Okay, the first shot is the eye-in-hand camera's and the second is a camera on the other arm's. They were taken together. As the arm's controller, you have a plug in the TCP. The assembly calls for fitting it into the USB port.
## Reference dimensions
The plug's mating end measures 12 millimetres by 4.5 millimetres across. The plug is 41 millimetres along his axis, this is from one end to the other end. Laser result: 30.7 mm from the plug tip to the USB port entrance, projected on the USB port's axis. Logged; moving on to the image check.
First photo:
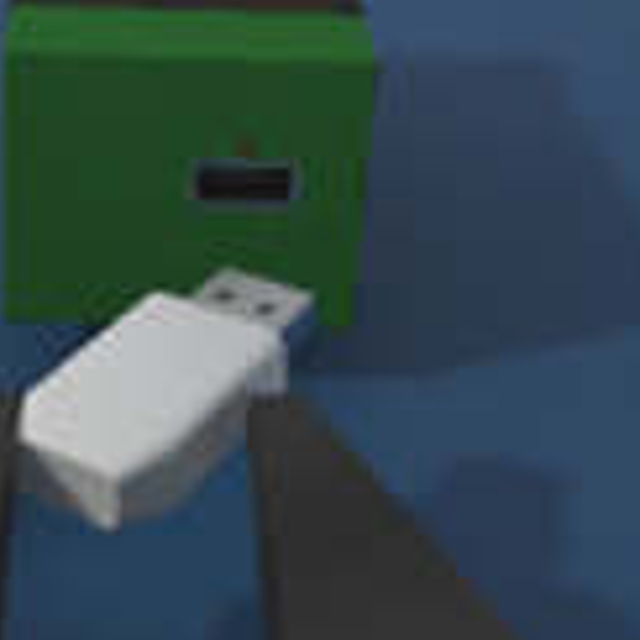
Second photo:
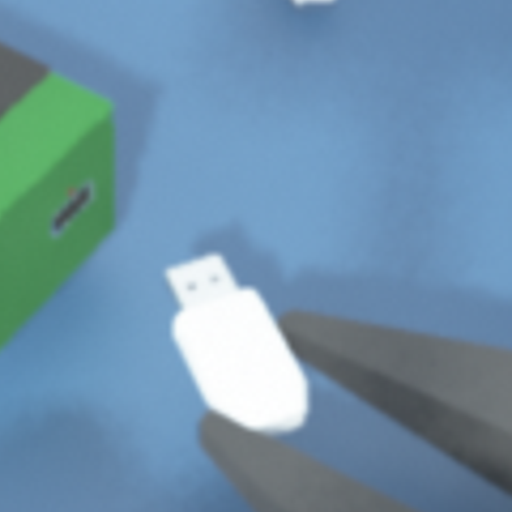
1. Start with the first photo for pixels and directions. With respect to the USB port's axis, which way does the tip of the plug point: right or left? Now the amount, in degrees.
right, 33°
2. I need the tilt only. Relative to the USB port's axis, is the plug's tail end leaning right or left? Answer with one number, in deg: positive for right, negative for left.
-33
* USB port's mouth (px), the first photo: (244, 184)
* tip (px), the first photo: (268, 297)
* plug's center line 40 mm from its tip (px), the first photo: (68, 479)
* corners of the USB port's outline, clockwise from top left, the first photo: (197, 165), (293, 168), (290, 203), (195, 201)
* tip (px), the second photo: (191, 268)
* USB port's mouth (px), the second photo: (71, 208)
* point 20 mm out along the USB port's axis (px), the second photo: (147, 250)
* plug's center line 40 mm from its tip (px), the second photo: (273, 423)
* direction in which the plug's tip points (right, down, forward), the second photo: [-0.38, -0.78, 0.50]
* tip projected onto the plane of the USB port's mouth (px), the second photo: (74, 204)
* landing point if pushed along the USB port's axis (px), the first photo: (251, 180)
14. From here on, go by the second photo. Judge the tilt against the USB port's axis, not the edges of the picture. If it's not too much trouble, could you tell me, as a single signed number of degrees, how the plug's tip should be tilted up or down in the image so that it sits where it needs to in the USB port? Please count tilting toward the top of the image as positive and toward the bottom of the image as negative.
-28°
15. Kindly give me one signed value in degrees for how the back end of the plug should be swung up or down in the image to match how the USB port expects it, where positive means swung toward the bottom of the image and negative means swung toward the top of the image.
-28°
